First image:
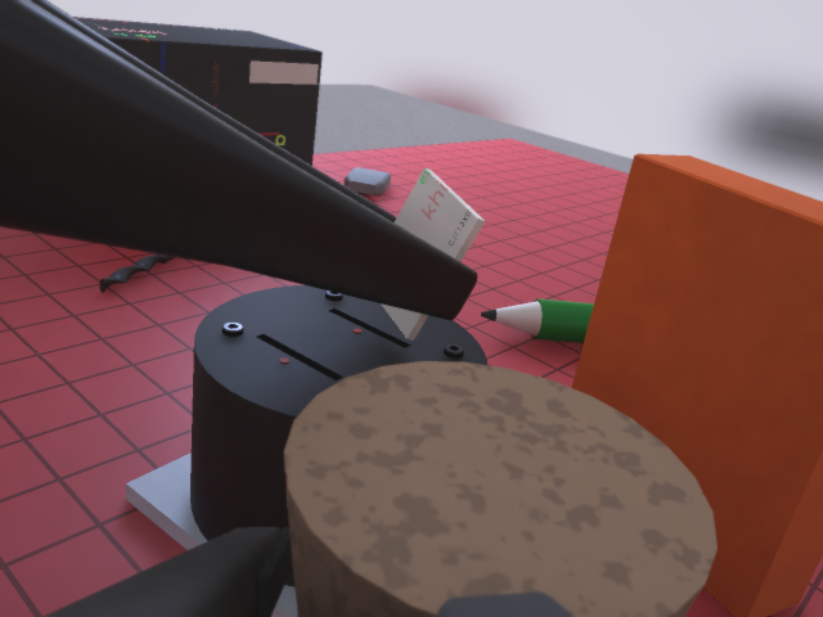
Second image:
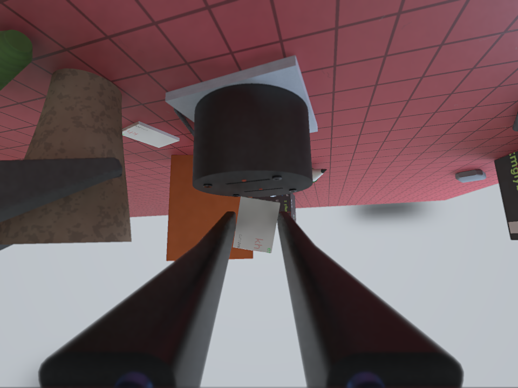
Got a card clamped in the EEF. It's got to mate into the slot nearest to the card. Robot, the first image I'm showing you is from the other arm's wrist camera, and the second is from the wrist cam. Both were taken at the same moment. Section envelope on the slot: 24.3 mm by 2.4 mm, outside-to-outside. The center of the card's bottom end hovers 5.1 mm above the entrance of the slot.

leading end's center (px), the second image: [260, 199]
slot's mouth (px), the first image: [368, 327]
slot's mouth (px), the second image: [262, 190]
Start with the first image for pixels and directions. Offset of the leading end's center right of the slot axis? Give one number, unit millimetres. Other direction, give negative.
4
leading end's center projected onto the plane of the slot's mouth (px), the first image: [384, 328]
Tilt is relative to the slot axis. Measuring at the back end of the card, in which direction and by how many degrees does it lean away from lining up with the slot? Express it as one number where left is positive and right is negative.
-20°
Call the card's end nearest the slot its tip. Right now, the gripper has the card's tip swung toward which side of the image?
Left
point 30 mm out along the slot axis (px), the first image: [384, 206]
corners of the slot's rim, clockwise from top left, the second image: [243, 191], [282, 187], [283, 188], [245, 192]
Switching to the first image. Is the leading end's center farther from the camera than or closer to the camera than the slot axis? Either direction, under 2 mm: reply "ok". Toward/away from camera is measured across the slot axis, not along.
ok
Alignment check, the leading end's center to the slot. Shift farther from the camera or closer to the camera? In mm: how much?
1 mm closer
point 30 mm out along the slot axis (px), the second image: [264, 241]
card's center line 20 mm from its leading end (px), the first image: [427, 238]
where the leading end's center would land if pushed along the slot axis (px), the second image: [260, 191]
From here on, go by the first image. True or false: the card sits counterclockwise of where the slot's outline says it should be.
False.
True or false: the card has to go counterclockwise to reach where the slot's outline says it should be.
True.
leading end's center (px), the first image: [386, 309]
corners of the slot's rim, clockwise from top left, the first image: [327, 310], [334, 308], [411, 345], [405, 348]
